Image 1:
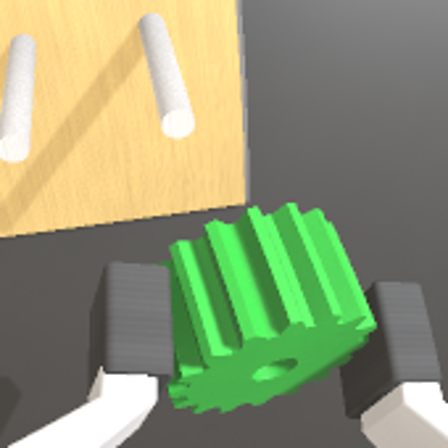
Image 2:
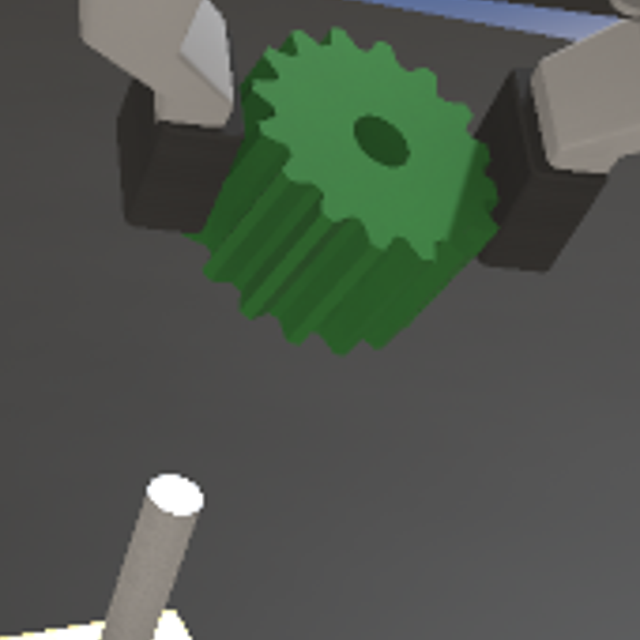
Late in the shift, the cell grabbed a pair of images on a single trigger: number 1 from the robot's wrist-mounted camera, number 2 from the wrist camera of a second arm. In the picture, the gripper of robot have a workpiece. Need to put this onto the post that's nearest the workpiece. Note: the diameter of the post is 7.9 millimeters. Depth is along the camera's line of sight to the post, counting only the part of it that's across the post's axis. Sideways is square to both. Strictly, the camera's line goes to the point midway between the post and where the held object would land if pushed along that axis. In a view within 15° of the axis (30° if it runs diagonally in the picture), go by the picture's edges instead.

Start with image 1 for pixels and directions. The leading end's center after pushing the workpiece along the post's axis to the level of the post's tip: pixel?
(200, 123)
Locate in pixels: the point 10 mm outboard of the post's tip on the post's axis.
(184, 149)
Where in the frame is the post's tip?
(178, 124)
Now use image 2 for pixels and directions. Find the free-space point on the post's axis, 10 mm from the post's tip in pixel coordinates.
(192, 444)
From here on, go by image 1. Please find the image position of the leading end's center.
(239, 266)
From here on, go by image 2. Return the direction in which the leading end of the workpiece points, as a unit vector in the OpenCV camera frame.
[-0.42, 0.50, 0.75]
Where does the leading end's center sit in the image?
(298, 239)
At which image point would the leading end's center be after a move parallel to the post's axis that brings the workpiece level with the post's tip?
(208, 493)
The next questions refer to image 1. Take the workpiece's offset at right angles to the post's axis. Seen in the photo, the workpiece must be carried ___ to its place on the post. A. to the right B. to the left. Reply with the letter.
B
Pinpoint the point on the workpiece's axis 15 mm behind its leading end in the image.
(265, 341)
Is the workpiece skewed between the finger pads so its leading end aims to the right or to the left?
left
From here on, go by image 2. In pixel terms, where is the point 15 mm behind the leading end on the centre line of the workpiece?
(358, 168)
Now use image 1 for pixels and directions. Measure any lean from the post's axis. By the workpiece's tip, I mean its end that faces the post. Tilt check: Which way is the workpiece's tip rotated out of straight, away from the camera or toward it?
The tip is rotated 17° toward the camera.
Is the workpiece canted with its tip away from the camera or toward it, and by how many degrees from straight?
Tip toward the camera, 17°
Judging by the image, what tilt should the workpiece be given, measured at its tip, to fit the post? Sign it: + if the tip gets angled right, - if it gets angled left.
6°
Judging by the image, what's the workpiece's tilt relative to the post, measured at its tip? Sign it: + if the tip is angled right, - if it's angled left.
-6°
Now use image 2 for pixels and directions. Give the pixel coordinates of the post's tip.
(175, 494)
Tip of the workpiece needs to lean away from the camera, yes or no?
No
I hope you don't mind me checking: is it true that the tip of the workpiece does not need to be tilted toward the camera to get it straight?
No
